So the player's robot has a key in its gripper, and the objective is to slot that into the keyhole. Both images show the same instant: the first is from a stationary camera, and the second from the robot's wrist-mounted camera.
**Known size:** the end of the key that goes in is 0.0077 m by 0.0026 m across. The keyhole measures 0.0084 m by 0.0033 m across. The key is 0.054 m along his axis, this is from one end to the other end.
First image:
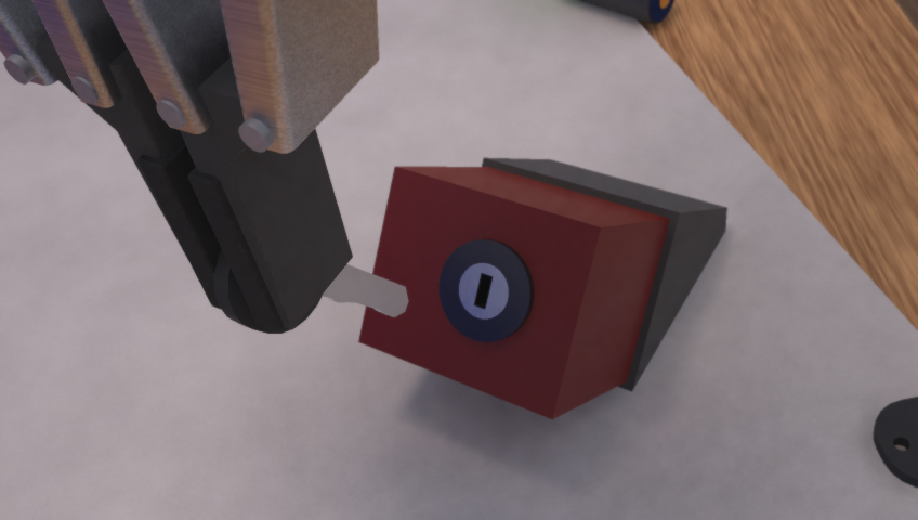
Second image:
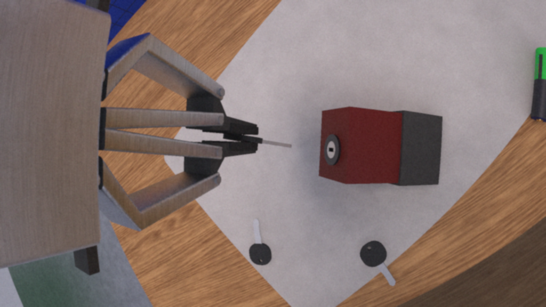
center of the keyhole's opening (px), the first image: (483, 291)
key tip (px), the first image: (402, 304)
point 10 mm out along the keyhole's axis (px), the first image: (463, 295)
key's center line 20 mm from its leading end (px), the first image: (347, 285)
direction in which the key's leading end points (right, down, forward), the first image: [0.49, 0.22, 0.84]
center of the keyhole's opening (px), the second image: (331, 149)
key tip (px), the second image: (290, 146)
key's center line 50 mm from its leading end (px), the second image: (231, 136)
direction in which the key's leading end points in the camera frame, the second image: [0.83, 0.11, 0.55]
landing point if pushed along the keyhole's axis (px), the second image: (331, 148)
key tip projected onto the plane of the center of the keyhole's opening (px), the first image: (478, 288)
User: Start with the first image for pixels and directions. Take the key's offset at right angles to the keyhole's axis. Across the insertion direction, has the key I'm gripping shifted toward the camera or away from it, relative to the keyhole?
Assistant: It has shifted away from the camera.
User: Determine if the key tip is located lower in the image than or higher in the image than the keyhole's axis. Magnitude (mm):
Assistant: higher, 1 mm
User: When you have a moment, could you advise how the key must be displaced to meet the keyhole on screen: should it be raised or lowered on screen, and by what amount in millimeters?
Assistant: Lowered, 1 mm
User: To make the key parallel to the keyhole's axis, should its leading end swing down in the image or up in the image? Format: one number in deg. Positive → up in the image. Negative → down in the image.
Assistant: +17
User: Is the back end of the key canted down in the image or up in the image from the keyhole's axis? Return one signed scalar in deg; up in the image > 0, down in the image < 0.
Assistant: +17
